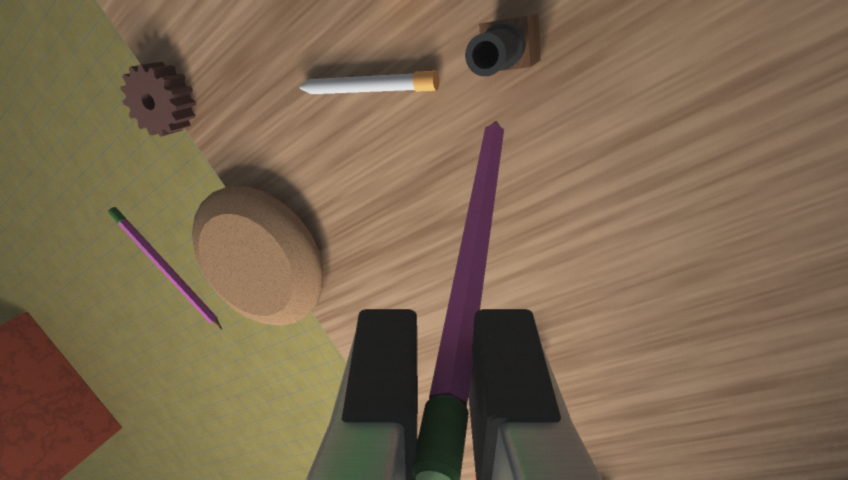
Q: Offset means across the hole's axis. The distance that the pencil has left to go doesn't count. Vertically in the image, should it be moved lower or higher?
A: Higher
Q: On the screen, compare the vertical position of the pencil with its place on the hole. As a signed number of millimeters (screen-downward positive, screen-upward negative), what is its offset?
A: +22.1 mm
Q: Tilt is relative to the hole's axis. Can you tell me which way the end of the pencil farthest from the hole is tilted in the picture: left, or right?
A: Right
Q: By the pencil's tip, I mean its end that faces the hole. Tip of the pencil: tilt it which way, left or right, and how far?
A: 5° to the right
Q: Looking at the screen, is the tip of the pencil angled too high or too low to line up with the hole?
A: Too high
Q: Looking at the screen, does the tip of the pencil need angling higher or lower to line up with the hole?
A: Lower
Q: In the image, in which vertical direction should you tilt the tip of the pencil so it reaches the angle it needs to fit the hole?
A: Down
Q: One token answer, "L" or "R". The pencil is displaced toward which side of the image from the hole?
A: R
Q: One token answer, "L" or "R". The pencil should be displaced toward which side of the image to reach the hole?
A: L
